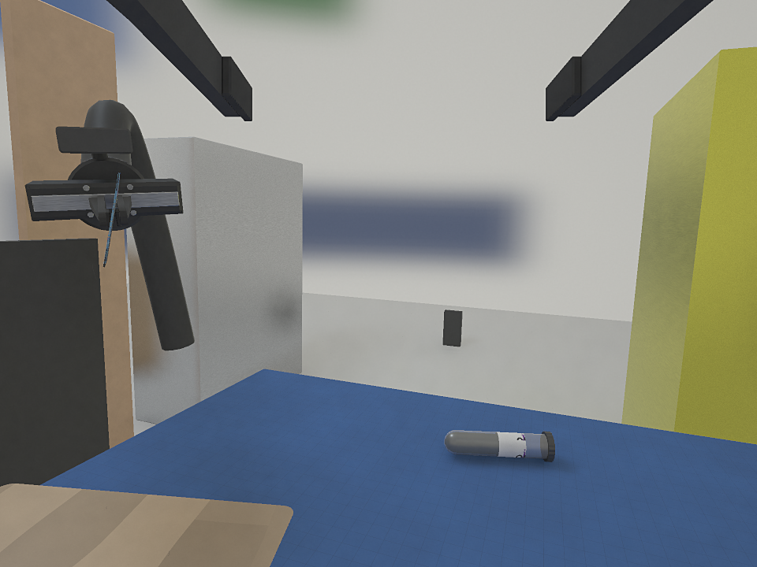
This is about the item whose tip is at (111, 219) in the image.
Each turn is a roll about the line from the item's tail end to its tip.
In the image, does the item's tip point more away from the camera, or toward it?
Toward
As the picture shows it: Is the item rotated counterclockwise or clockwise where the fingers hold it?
Clockwise
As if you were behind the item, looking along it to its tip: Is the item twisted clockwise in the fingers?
No
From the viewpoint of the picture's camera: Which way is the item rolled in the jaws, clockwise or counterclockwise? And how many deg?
Clockwise, 15°
